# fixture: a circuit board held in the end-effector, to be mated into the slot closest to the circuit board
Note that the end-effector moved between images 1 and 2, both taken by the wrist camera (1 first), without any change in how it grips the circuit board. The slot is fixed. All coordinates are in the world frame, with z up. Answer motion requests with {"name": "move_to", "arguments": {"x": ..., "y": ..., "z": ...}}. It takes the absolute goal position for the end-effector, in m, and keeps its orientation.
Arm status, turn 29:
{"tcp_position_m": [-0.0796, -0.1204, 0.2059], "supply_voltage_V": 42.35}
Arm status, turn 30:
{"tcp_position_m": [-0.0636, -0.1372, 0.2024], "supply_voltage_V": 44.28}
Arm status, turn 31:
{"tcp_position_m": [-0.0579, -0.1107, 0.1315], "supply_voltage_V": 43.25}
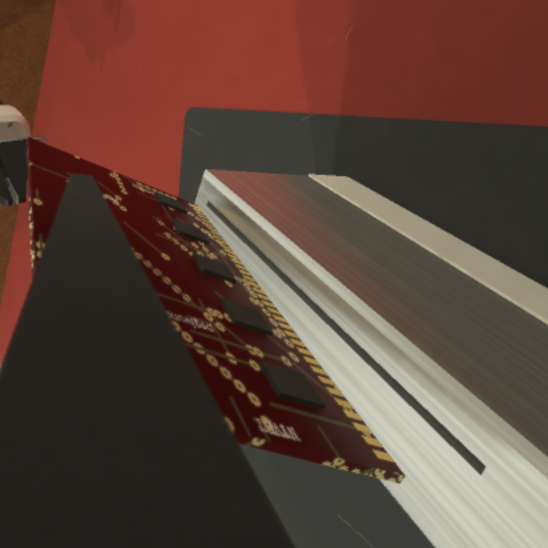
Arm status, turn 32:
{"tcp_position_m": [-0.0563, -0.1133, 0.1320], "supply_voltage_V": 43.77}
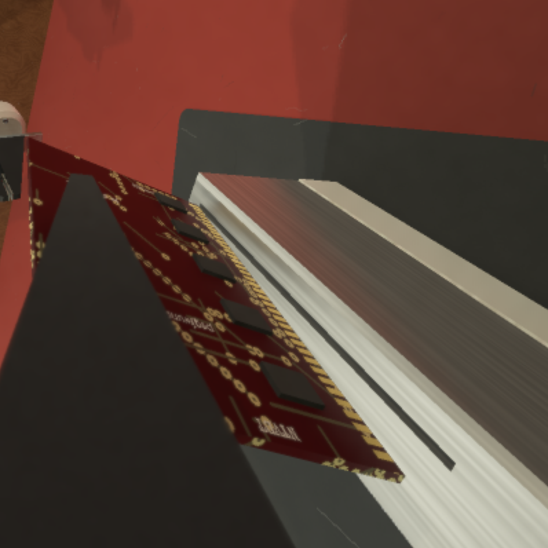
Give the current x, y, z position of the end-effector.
[-0.0563, -0.1133, 0.1320]
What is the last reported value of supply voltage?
43.77 V
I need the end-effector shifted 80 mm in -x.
{"name": "move_to", "arguments": {"x": -0.1363, "y": -0.1133, "z": 0.1320}}
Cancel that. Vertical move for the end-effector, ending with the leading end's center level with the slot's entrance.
{"name": "move_to", "arguments": {"x": -0.0563, "y": -0.1133, "z": 0.1231}}
